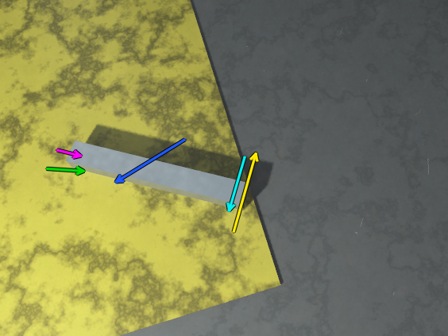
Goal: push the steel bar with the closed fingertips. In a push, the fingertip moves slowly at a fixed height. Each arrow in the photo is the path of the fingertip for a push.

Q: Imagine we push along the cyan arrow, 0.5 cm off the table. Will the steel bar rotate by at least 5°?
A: Yes.
